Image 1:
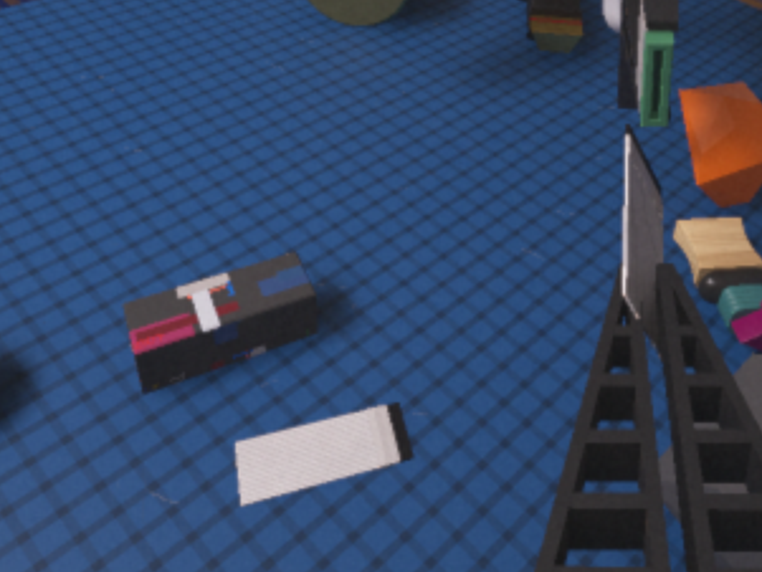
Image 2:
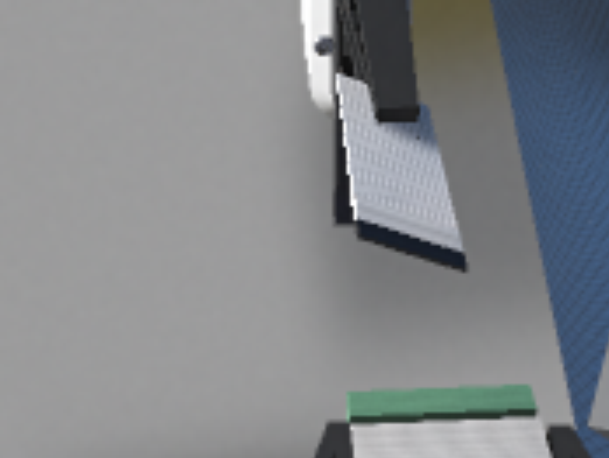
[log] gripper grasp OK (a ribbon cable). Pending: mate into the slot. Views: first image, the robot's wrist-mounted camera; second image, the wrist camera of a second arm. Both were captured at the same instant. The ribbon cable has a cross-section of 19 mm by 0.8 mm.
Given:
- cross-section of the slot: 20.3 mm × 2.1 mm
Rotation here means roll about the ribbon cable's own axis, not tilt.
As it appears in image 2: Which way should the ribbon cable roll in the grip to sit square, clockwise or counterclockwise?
Counterclockwise
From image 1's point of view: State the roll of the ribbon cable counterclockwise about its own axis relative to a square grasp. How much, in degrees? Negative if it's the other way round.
24
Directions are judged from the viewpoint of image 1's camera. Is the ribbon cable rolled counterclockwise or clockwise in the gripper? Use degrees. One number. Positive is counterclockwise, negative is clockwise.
24
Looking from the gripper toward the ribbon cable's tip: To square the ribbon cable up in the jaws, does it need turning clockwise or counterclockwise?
Clockwise
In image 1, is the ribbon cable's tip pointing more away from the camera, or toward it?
Away
